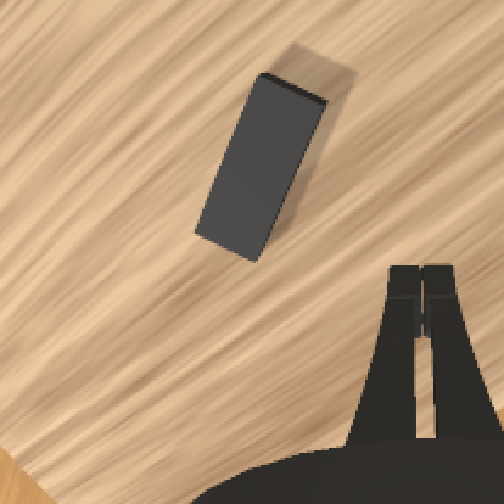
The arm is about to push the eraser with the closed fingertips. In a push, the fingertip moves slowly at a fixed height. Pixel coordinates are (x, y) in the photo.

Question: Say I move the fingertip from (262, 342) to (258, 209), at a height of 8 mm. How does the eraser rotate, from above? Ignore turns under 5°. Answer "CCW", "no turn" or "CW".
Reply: no turn
